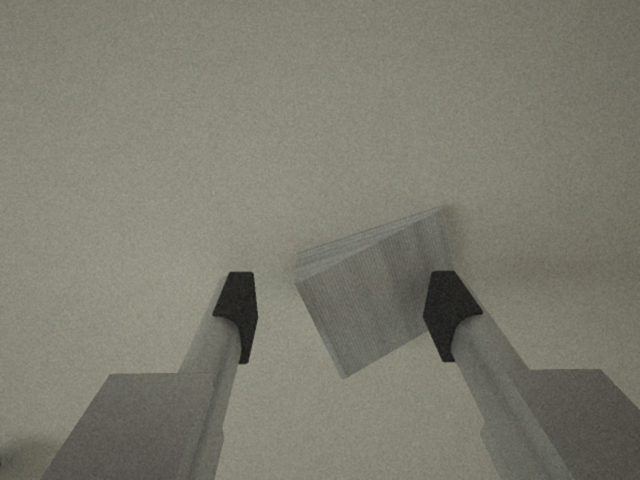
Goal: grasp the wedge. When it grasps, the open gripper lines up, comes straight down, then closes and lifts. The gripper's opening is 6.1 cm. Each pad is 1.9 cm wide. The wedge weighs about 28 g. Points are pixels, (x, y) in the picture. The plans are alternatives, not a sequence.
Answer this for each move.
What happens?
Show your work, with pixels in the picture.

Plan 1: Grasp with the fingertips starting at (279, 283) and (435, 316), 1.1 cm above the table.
Way in: clear.
The fingers overlap it by 1.0 cm from their tips.
They meet a corner or a slope.
That's too steep for friction to hold.
Answer: It slips out of the fingers as they lift.

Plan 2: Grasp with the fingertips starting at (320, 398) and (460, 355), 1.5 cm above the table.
Way in: clear.
Between the pads: nothing. They close 0.4 cm to the side of it.
Answer: The fingers miss it, and close on air.
